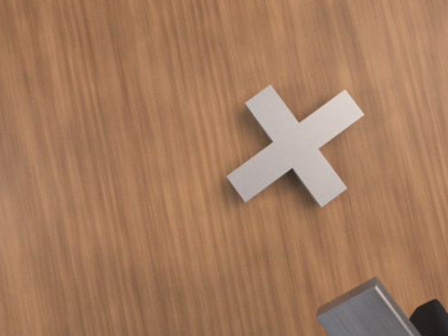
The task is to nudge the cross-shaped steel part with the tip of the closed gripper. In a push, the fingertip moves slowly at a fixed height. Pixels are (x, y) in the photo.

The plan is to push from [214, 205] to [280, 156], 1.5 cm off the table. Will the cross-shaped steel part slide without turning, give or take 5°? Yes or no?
Yes

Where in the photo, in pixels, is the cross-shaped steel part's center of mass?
[294, 146]
